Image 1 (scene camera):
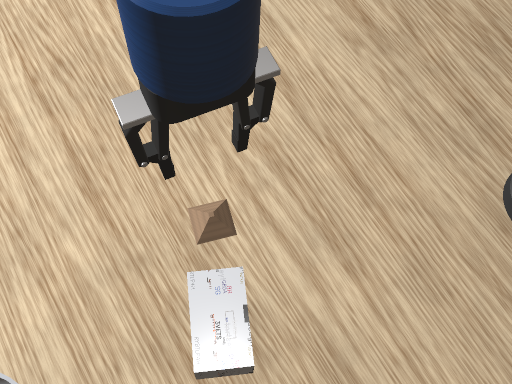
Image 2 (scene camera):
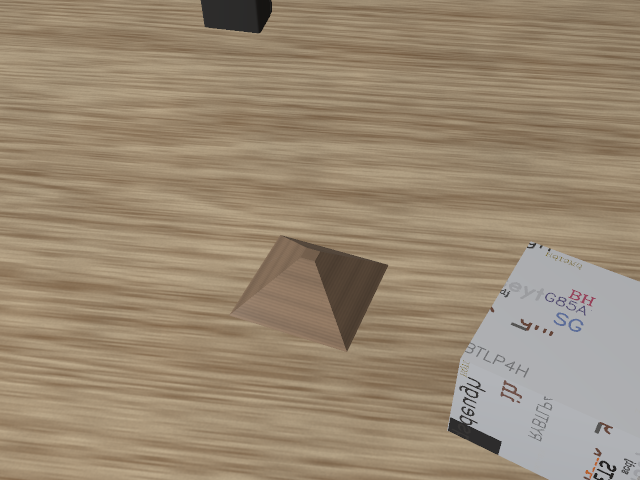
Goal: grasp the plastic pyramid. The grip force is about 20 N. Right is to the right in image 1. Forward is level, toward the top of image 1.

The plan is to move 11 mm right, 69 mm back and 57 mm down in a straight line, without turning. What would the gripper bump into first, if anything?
Nothing
